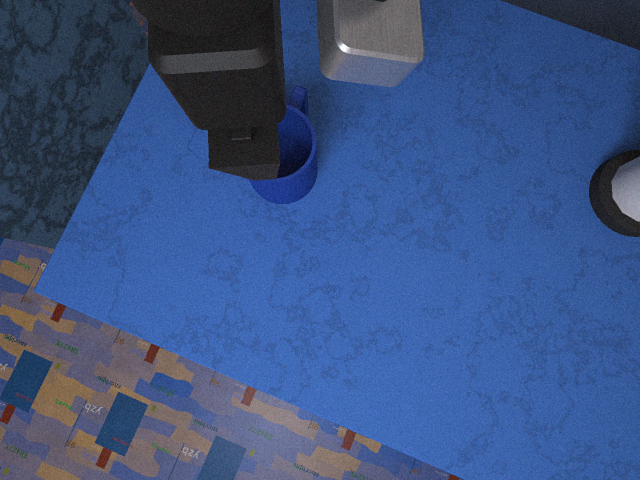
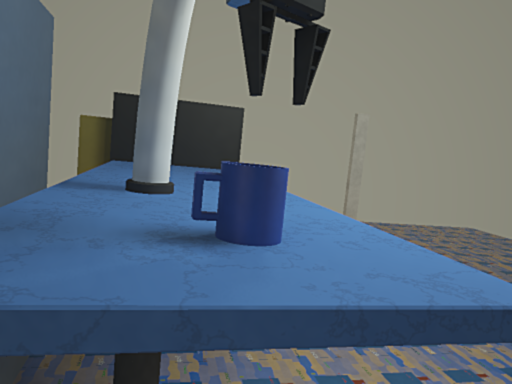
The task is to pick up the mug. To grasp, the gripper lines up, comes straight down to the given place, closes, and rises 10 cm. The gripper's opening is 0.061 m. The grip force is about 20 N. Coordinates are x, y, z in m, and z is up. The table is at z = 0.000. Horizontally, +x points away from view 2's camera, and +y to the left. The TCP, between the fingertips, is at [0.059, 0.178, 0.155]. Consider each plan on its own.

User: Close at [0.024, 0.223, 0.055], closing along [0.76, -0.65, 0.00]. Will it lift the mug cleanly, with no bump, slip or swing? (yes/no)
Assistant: yes

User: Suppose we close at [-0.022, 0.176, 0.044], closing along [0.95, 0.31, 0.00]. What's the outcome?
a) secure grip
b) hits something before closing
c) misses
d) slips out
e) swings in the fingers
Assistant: b

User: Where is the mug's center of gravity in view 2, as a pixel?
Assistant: [245, 206]

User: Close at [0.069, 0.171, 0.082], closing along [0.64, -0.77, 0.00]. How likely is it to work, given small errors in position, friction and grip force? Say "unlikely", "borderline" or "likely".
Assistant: borderline

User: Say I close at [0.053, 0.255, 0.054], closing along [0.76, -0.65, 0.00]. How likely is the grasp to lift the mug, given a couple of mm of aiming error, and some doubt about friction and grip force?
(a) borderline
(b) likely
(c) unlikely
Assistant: c

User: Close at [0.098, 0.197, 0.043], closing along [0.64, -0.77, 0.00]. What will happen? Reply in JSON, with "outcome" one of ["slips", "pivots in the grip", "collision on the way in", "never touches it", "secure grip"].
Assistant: {"outcome": "collision on the way in"}

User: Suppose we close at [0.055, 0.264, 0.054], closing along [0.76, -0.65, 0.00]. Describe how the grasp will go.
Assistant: The fingers miss it, and close on air.

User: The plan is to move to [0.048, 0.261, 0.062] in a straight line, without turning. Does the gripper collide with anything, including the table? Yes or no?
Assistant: Yes

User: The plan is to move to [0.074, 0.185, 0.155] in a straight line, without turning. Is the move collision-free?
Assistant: Yes.
